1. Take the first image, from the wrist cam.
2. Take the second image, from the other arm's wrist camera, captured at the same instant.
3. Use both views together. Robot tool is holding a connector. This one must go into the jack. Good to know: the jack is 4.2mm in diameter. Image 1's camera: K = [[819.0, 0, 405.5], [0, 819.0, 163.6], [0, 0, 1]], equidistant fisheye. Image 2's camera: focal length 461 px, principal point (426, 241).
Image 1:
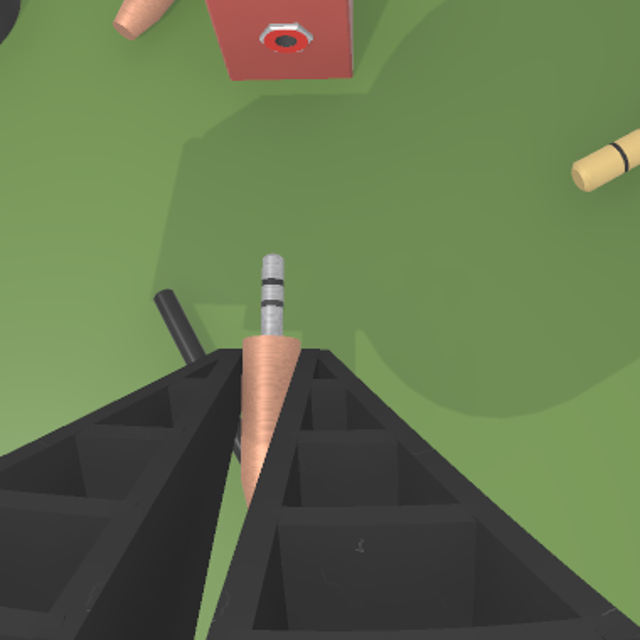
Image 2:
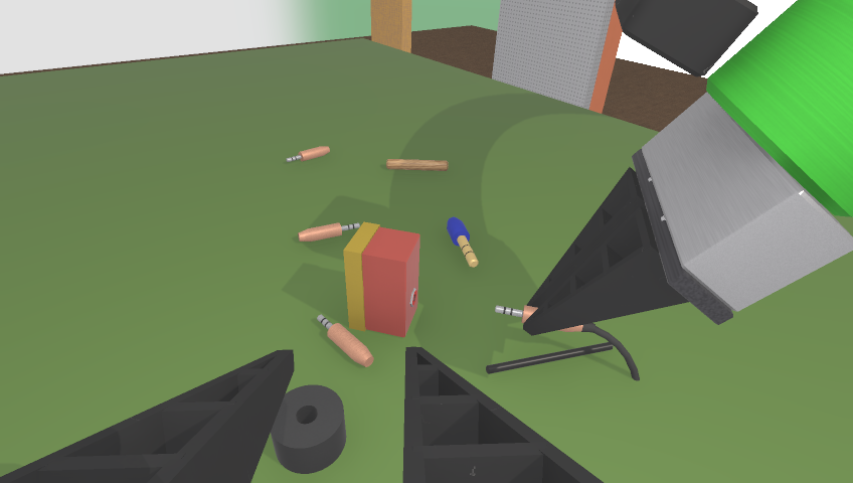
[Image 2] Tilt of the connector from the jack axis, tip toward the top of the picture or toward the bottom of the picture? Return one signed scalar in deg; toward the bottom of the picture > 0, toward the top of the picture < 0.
0.0
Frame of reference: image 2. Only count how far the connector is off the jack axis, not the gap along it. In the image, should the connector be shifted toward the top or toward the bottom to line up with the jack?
Toward the bottom
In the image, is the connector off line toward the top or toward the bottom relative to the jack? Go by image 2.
Toward the top
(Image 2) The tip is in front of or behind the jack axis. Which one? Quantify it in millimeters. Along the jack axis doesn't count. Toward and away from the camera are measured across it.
in front, 2.7 mm
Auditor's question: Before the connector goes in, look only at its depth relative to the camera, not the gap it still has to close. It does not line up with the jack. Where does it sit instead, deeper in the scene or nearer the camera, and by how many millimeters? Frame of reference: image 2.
Nearer the camera, 2.7 mm
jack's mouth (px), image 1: (285, 41)
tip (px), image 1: (273, 256)
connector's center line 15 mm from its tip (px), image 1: (271, 347)
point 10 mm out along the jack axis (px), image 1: (283, 87)
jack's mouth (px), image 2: (414, 297)
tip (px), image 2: (495, 308)
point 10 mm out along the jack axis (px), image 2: (432, 301)
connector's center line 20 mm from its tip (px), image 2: (534, 316)
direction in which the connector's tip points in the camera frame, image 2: [-0.97, -0.17, 0.19]
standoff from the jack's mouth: 42.8 mm
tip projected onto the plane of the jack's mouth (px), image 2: (414, 292)
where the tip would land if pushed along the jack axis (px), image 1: (282, 30)
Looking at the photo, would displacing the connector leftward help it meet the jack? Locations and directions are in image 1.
No
